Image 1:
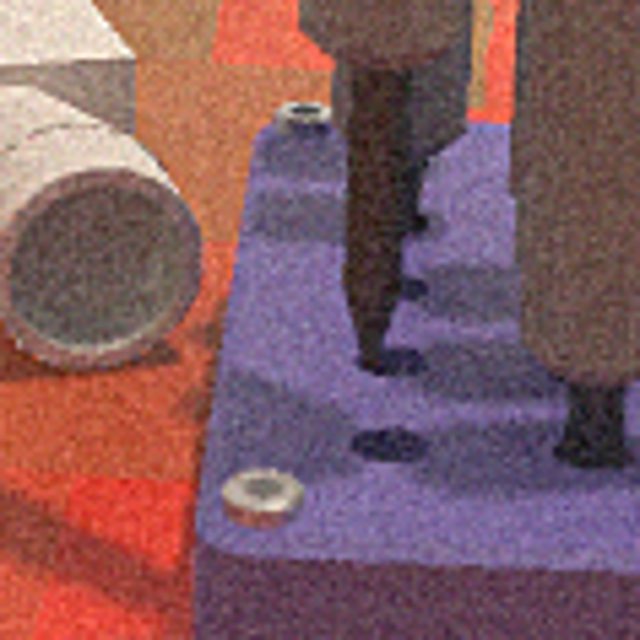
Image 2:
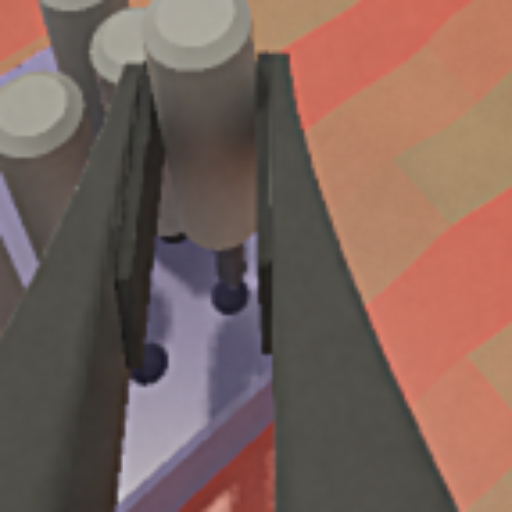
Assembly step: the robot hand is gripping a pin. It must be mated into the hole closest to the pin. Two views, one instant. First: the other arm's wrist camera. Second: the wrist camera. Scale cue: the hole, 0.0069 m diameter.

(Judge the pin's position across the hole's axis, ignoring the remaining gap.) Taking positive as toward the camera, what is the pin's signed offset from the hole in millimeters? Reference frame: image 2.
+1.8 mm
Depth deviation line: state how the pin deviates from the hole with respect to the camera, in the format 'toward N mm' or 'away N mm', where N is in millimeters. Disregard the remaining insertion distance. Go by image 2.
toward 1.8 mm
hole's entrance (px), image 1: (390, 445)
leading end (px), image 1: (369, 369)
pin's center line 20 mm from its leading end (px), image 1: (378, 145)
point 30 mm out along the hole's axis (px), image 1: (404, 110)
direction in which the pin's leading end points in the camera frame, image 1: [-0.03, 0.95, 0.31]
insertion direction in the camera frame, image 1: [-0.03, 0.95, 0.31]
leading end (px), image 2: (234, 288)
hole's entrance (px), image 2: (230, 295)
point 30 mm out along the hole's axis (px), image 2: (218, 218)
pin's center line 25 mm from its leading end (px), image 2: (224, 221)
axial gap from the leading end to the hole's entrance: 0.0069 m
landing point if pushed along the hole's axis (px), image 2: (236, 304)
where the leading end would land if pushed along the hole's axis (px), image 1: (366, 444)
